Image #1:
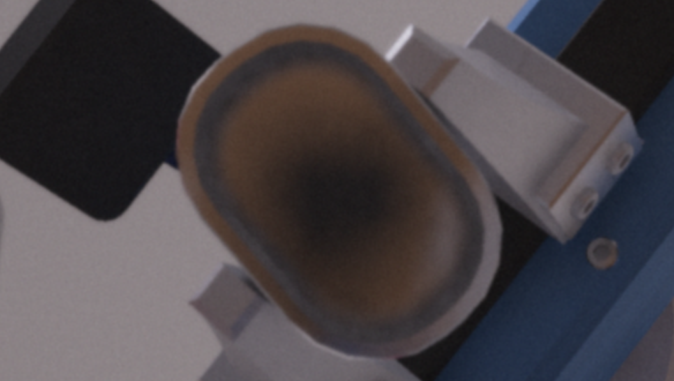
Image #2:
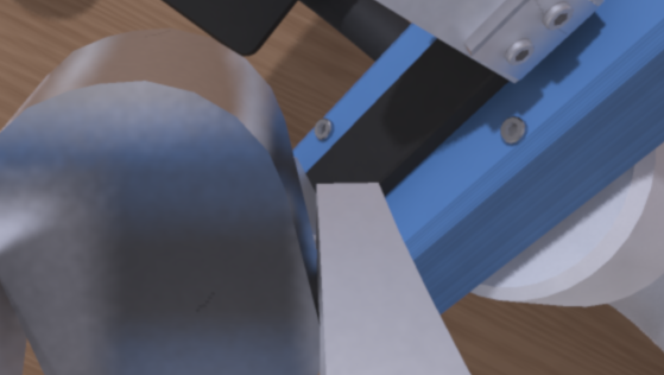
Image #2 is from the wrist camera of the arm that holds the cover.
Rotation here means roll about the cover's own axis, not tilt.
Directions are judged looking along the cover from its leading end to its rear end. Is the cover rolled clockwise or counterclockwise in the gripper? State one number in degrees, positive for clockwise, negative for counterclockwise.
+12
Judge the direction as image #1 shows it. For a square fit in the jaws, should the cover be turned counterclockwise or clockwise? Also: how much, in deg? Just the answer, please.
Counterclockwise, 12 degrees
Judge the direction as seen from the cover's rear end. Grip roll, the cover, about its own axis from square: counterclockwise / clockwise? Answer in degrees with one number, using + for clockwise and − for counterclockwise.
-12
